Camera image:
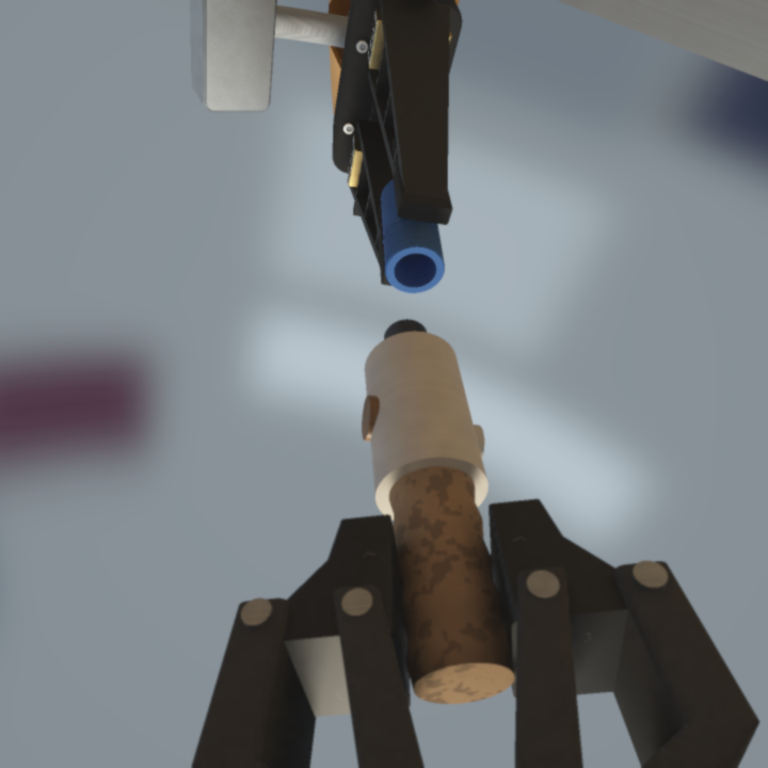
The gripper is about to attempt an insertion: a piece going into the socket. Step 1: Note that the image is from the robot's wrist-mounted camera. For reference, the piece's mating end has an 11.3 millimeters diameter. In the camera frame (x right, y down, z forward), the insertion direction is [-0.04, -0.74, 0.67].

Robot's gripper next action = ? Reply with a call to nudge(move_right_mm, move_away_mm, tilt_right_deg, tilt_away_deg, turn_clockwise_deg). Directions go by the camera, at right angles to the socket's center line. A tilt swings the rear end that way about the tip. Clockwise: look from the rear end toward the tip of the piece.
nudge(4.4, 0.7, -3, 4, 0)

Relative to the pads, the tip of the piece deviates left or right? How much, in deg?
Left, 2.6°

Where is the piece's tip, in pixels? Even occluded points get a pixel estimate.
(405, 335)

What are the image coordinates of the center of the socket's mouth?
(415, 270)

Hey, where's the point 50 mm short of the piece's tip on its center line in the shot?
(432, 494)

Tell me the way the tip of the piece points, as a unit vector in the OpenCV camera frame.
[-0.08, -0.69, 0.72]

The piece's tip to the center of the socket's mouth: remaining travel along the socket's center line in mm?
27.1 mm

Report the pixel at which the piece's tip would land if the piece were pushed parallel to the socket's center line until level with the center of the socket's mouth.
(399, 270)

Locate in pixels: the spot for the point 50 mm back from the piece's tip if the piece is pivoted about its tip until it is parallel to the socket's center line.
(420, 505)
